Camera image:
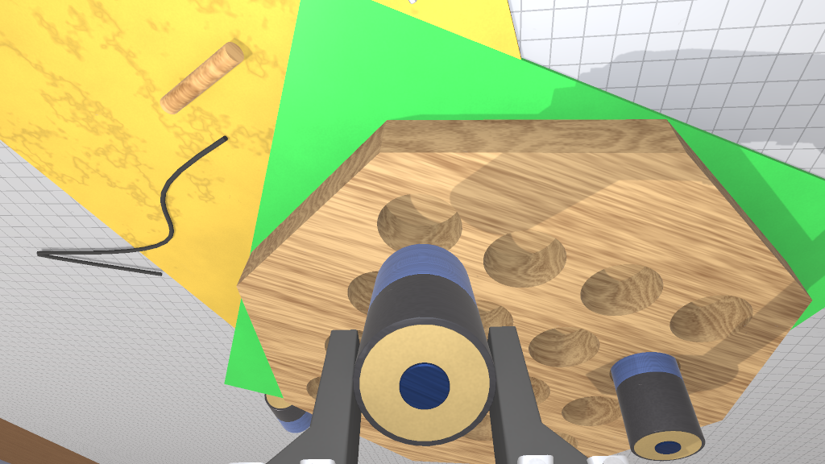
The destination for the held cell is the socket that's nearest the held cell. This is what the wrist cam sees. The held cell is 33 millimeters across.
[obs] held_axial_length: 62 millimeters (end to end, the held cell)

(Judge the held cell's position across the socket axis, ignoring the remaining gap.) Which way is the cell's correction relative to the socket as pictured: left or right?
Left
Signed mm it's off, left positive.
-3.2 mm
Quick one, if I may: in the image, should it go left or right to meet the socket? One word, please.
left
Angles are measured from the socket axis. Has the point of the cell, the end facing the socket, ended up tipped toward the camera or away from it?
Away from it
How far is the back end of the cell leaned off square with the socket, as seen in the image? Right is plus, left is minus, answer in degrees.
2°
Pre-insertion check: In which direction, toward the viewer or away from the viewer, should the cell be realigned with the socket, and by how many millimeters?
Away from the viewer, 7.7 mm
